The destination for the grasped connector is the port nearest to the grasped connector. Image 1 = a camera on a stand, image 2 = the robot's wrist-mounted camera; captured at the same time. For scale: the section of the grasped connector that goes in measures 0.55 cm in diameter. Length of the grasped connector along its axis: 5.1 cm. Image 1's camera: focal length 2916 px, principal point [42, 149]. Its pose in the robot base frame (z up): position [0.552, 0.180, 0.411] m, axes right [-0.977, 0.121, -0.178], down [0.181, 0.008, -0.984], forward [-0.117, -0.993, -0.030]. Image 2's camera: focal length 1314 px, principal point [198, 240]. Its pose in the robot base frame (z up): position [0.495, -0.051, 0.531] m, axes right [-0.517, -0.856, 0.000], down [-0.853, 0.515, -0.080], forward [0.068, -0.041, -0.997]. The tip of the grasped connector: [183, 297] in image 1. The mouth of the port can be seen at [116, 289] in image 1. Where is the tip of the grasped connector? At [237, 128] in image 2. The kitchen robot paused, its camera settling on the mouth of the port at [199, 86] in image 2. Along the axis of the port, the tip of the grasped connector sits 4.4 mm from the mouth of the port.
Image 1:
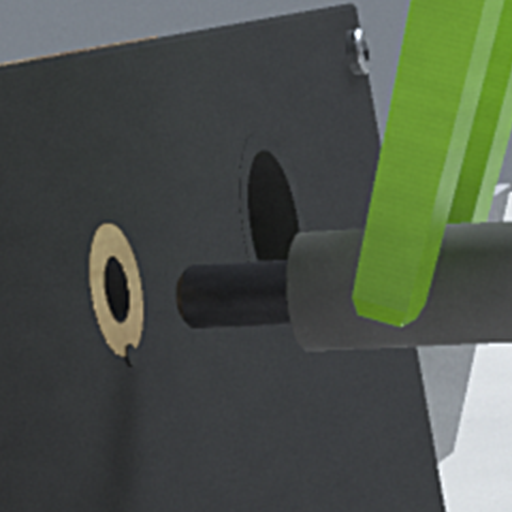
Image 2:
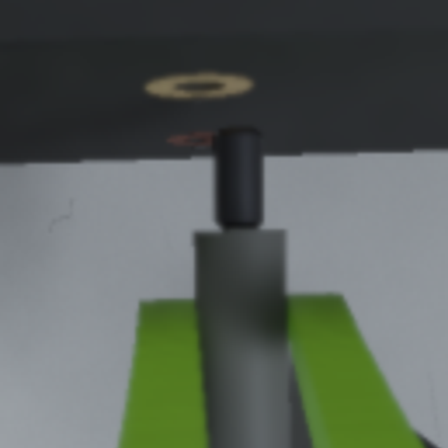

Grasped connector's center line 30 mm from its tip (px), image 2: [242, 404]
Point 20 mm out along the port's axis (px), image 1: [338, 257]
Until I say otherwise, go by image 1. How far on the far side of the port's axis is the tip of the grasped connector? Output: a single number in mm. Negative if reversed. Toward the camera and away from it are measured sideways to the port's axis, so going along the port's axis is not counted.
+4.2
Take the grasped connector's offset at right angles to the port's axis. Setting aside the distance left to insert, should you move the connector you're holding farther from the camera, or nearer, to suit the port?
Nearer
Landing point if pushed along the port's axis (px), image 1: [136, 304]
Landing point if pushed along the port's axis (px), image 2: [236, 88]
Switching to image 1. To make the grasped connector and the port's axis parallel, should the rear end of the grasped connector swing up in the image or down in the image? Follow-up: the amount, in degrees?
Up, 5°
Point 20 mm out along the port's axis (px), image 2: [205, 272]
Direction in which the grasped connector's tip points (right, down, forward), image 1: [-0.92, 0.06, 0.39]
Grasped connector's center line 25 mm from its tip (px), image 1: [466, 283]
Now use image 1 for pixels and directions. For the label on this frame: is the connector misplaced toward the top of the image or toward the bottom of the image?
Bottom
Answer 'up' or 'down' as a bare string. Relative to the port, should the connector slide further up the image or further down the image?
up
